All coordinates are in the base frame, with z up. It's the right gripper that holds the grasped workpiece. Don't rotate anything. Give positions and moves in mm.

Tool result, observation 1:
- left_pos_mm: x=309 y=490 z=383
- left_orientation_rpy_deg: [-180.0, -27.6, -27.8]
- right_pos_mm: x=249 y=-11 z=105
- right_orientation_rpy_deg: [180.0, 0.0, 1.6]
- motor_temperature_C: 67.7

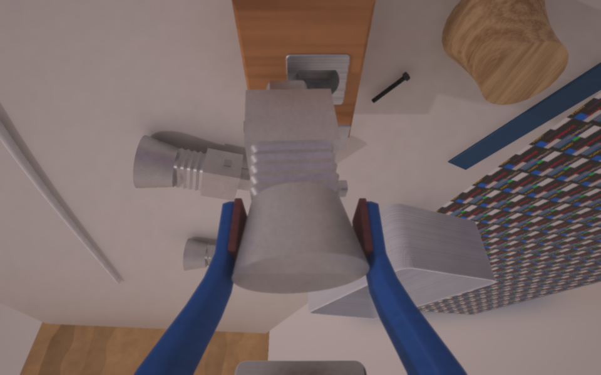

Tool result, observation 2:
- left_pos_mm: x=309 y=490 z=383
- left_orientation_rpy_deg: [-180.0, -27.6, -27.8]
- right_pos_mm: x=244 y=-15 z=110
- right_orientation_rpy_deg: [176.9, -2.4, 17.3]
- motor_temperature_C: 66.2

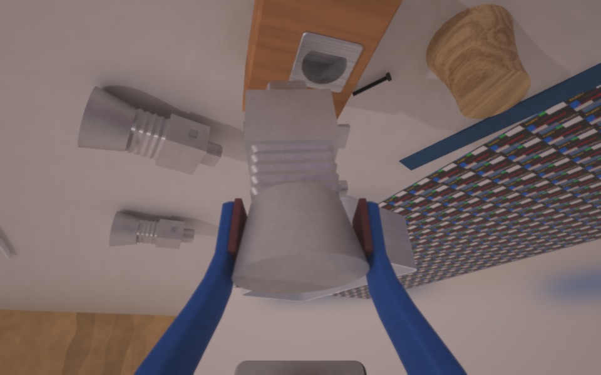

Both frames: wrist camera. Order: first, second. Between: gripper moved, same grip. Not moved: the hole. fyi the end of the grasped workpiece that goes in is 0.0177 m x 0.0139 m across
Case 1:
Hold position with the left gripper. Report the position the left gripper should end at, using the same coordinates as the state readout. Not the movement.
x=309 y=490 z=383
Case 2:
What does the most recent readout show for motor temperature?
66.2 C
